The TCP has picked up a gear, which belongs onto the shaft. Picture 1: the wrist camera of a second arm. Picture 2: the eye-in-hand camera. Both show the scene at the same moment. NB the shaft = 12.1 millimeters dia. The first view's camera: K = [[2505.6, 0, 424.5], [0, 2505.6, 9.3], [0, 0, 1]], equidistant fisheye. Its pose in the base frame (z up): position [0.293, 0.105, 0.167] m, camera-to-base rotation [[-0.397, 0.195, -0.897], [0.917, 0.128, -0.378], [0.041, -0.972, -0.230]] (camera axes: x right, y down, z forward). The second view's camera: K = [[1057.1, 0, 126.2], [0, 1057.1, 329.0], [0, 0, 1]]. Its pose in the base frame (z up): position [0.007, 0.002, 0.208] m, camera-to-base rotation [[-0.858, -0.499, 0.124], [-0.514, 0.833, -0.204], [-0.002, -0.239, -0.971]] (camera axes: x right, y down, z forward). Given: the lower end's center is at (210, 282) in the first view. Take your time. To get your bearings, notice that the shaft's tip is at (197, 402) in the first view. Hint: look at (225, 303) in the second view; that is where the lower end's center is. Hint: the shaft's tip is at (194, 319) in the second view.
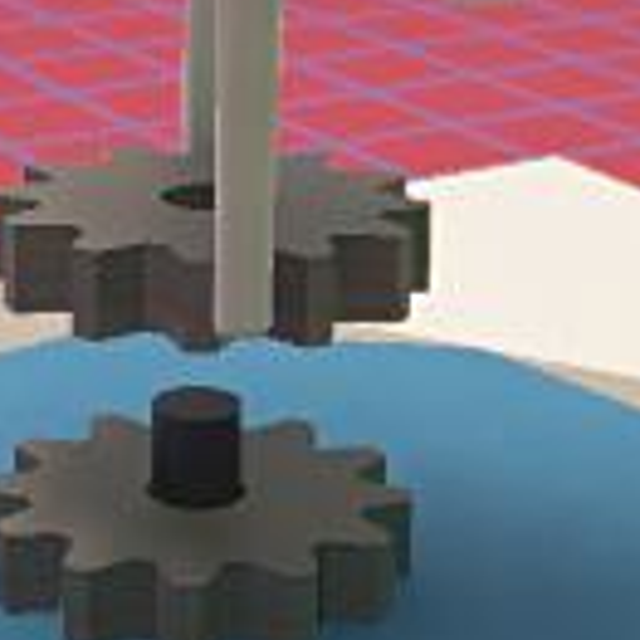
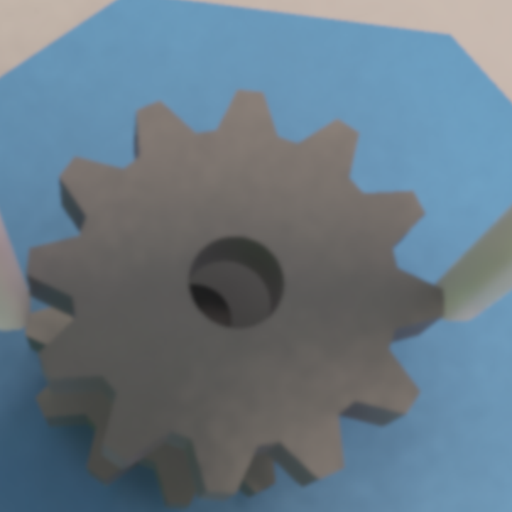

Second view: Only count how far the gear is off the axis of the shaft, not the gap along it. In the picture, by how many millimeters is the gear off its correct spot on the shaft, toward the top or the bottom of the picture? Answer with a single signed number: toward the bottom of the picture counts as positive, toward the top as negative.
+1.7 mm
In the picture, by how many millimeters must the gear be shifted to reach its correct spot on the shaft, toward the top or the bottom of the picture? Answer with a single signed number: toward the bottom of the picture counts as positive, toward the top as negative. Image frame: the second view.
-1.7 mm
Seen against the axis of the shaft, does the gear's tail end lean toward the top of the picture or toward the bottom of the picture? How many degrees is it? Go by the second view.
0.0 degrees
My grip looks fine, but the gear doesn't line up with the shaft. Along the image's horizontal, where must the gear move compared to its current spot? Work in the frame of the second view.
To the left of it.
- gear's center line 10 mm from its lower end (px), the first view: (211, 209)
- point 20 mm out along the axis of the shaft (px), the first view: (199, 261)
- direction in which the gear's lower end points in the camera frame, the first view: [-0.04, 0.98, 0.19]
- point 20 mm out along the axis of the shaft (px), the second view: (203, 285)
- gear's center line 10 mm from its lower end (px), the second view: (234, 285)
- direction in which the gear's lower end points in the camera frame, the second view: [-0.03, 0.24, 0.97]
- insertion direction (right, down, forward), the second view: [0.00, 0.24, 0.97]
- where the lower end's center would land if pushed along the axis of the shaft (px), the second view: (217, 329)
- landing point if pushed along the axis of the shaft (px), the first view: (208, 392)
